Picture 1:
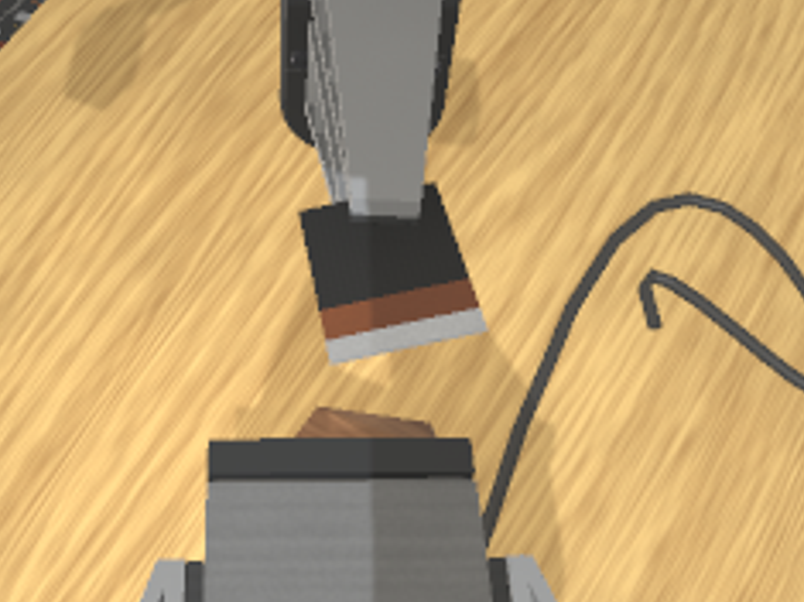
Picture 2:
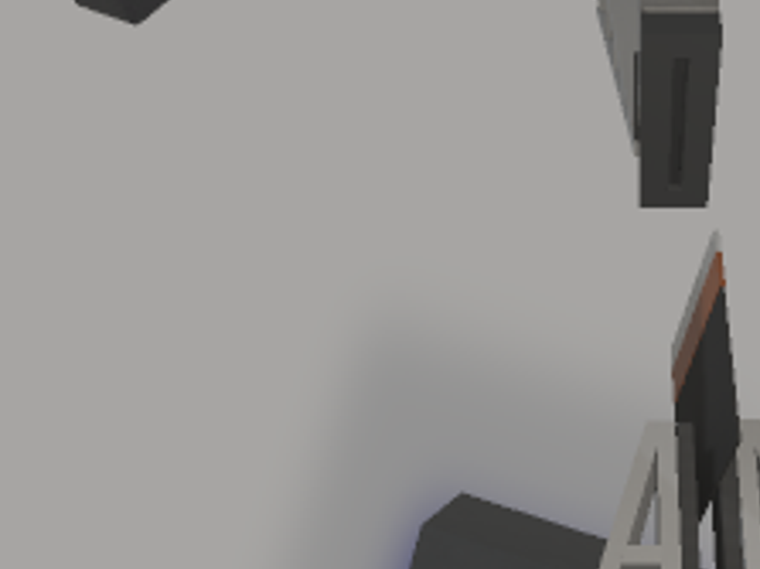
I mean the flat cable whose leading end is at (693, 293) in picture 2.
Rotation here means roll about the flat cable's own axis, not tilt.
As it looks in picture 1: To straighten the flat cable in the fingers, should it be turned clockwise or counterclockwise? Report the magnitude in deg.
clockwise, 12°
